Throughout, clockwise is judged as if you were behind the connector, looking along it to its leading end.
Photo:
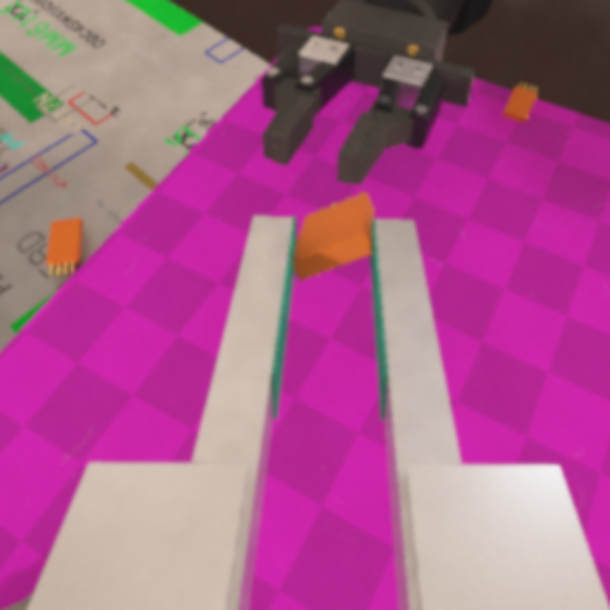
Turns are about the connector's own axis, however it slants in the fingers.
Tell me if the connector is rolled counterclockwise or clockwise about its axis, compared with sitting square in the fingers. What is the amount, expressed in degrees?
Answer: Counterclockwise, 25°
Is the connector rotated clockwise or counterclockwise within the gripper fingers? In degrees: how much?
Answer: Counterclockwise, 25°
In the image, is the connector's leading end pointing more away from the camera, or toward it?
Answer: Away
